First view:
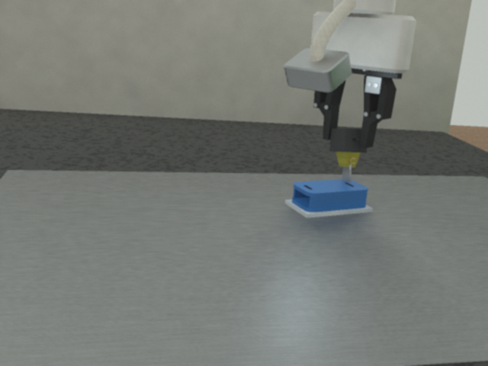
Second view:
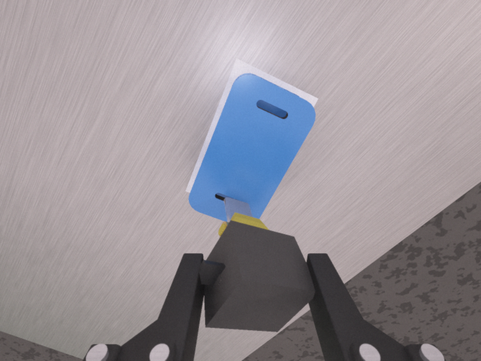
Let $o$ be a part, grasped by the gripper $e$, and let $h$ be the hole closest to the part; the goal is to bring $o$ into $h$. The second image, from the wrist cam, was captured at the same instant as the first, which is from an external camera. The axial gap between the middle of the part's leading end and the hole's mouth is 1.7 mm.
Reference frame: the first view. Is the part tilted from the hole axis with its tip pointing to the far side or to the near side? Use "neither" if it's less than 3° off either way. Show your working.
If it were straight, the part would be seen about 75° from end-on
It's seen about 87° from end-on
Its back end leans 87 - 75 = 12° to the far side, so its tip points to the near side
Answer: Near side

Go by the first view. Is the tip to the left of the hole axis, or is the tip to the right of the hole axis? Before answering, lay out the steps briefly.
Tip at (346, 182), hole at (349, 184)
Gap along the axis ≈ 1.7 mm
Pushed straight in, it lands at (346, 183)
Its miss has a component of 3.2 px left
Scale that way ≈ 0.9 px/mm
Offset = 3.2 / 0.9 = 3.6 mm
Answer: Left

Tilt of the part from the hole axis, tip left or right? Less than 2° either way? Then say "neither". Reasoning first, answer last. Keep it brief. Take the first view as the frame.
Tip at (346, 182)
50 mm back along its center line: (348, 137)
If it were straight, that would be at (351, 138)
The difference has a component of 3.3 px left
At about 0.91 px/mm, that's 3.3 / 0.91 = 3.6 mm
Its back end leans asin(3.6 / 50) = 4° that way, so its tip points right
Answer: Right

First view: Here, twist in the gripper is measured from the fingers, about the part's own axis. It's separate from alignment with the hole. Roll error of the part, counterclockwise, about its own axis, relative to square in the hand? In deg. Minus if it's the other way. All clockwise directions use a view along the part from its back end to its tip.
-27

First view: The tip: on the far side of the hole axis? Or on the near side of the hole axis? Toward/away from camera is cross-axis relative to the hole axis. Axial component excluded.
Far side

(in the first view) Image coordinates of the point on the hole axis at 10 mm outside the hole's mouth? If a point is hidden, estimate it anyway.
(350, 176)

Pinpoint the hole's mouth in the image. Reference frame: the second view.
(228, 199)

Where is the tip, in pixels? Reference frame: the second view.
(236, 202)

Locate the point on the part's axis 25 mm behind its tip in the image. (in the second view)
(244, 236)

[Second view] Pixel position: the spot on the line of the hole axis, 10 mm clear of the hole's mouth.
(227, 209)

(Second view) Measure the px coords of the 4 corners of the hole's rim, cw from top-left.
(216, 191), (243, 201), (240, 207), (214, 197)

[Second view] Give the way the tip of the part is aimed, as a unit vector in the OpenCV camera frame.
[-0.16, -0.56, 0.81]

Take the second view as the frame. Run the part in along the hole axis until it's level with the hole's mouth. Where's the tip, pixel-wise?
(236, 200)

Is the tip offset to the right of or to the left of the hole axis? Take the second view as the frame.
Right
